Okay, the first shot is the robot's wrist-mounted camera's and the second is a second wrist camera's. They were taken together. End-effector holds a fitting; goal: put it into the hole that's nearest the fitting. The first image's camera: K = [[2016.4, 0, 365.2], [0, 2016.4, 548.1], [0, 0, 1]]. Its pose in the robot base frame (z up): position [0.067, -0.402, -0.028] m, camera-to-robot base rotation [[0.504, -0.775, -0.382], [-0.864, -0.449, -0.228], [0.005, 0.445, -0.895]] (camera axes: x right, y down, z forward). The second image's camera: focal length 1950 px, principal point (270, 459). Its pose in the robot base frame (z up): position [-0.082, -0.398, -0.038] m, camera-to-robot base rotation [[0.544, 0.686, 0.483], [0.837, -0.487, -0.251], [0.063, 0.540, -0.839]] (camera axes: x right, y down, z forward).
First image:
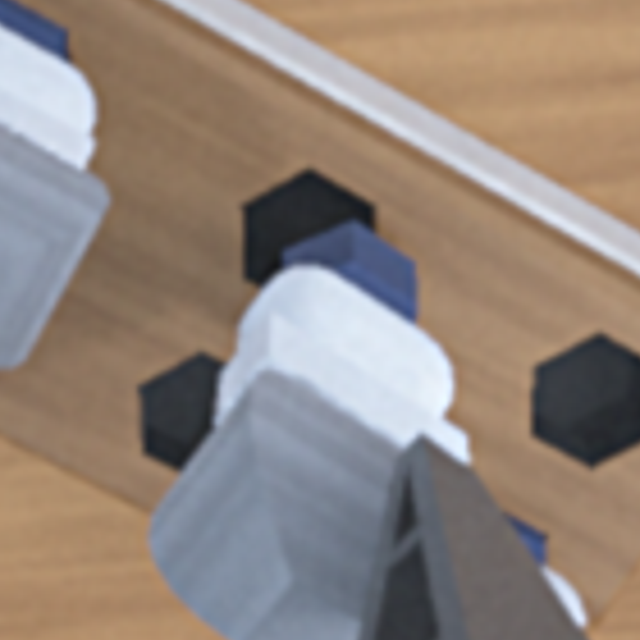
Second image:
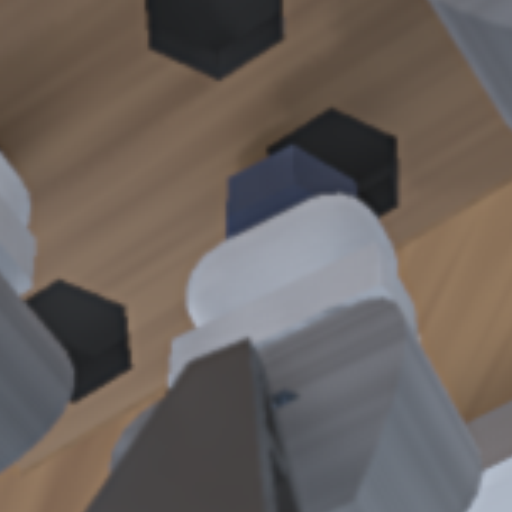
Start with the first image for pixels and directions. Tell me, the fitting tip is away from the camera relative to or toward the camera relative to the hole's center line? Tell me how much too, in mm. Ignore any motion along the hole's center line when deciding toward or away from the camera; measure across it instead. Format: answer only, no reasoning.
Away, 3.6 mm
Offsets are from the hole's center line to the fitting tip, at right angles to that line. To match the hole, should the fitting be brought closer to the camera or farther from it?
Closer
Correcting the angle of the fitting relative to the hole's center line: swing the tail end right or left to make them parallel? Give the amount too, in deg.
0°
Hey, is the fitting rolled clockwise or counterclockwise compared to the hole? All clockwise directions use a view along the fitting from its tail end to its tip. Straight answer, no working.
Clockwise
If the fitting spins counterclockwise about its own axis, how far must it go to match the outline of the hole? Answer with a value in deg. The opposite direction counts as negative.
5
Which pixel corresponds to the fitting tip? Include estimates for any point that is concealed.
(347, 289)
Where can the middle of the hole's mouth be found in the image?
(309, 242)
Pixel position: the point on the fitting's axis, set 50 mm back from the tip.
(342, 521)
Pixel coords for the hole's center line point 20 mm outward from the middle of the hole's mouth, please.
(305, 304)
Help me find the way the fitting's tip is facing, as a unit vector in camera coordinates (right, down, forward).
[0.00, -0.51, 0.86]
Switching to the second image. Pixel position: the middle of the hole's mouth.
(333, 177)
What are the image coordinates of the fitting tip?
(290, 211)
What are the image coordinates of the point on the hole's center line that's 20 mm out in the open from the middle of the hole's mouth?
(351, 258)
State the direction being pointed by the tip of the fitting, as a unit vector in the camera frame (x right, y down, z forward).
[0.00, -0.51, 0.86]
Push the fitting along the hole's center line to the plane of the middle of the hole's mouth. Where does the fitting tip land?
(287, 194)
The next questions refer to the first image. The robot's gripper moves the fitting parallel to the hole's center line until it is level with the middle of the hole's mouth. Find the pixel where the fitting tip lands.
(347, 275)
